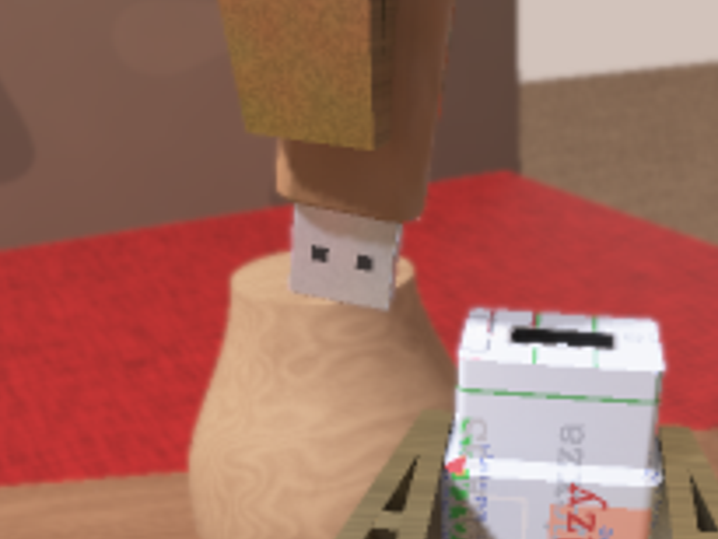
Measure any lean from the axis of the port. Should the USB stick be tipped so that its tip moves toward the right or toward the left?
Its tip should move toward the right.
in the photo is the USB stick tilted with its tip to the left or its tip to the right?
left
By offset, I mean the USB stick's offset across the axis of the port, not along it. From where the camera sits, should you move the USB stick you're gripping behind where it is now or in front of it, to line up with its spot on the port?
In front
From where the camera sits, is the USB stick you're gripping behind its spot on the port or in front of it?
Behind
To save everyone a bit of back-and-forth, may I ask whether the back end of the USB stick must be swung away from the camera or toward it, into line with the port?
Away
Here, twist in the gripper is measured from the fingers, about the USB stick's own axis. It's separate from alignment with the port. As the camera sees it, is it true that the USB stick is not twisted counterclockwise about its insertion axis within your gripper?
No
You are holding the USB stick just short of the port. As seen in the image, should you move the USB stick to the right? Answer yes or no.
Yes
